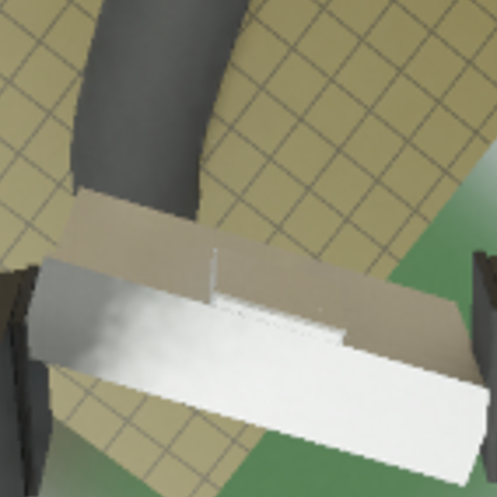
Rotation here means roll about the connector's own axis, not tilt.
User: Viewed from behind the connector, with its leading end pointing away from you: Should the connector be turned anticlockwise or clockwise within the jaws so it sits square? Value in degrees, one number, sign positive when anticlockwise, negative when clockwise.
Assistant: 19
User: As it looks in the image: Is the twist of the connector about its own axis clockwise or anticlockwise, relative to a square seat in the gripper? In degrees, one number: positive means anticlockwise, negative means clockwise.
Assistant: -19
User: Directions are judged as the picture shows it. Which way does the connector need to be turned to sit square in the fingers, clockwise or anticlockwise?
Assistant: Anticlockwise
